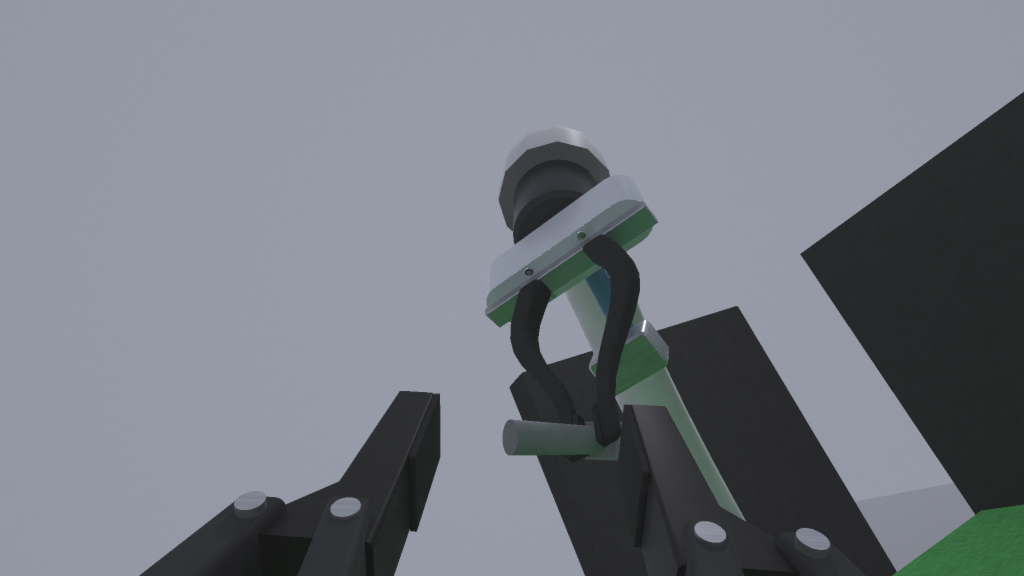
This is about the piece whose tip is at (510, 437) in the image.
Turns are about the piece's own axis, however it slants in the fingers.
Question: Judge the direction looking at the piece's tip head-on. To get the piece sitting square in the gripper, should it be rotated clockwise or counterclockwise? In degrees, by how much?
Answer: counterclockwise, 25.0 degrees
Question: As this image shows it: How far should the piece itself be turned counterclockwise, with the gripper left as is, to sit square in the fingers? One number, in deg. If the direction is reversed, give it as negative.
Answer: +25.0
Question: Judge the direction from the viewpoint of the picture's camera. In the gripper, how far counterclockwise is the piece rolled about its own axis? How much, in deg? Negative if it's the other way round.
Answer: -25.0
